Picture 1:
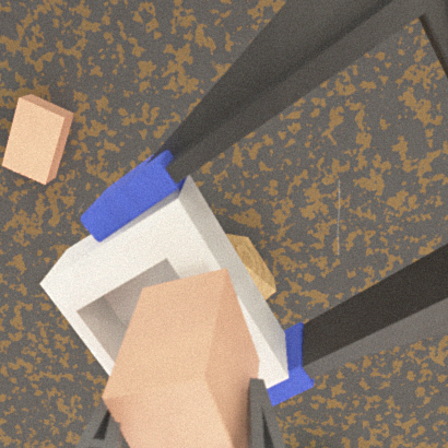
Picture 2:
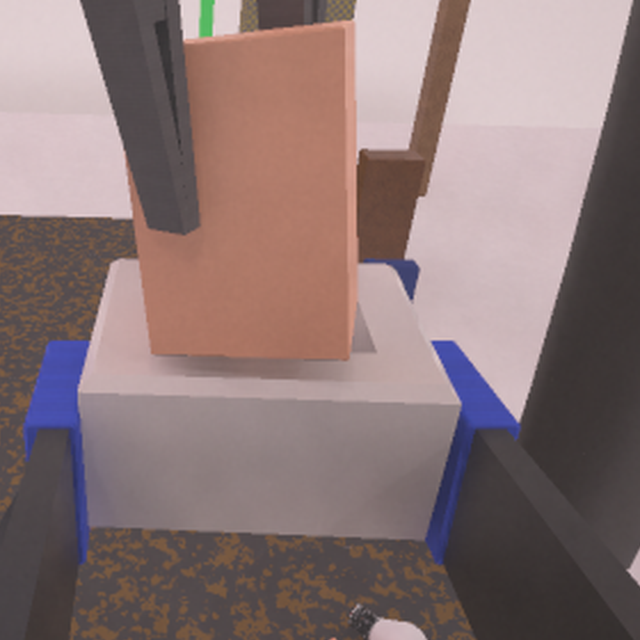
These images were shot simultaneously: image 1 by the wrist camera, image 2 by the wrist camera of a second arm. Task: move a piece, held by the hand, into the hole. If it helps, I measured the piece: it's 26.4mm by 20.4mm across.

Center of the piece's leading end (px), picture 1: (203, 324)
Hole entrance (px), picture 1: (157, 339)
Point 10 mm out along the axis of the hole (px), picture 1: (152, 357)
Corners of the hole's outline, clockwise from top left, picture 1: (75, 311), (166, 257), (238, 367), (150, 411)
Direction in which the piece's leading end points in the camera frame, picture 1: [0.13, -0.64, 0.75]
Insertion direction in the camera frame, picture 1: [0.08, -0.50, 0.86]
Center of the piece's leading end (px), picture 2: (259, 327)
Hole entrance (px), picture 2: (258, 304)
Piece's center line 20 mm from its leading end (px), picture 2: (250, 190)
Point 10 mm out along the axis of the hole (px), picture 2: (262, 248)
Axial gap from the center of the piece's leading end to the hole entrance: 3.7 mm
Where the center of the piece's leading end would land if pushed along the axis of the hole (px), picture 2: (257, 348)
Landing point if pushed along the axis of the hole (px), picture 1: (204, 318)

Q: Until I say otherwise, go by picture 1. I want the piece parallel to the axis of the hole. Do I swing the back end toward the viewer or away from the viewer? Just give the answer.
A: Toward

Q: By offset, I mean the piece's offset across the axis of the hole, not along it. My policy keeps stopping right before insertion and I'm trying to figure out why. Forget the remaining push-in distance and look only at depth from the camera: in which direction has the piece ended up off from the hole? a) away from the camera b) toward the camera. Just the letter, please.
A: b

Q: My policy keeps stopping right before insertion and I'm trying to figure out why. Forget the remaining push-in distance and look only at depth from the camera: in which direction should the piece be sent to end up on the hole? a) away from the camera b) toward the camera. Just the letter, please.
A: a

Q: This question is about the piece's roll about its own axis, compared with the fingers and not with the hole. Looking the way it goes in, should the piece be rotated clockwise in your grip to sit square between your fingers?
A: Yes

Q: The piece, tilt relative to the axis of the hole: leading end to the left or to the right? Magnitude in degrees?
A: Right, 1°

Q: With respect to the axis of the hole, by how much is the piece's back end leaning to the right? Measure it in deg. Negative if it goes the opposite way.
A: -1

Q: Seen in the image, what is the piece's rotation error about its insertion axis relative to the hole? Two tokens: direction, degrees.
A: clockwise 13

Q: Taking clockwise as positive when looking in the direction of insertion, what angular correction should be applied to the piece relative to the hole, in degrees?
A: -13°

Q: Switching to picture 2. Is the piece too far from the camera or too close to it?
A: Too close to the camera, by 13.0 mm.

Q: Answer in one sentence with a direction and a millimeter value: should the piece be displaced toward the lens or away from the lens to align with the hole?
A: It should be displaced 13.0 mm away from the lens.
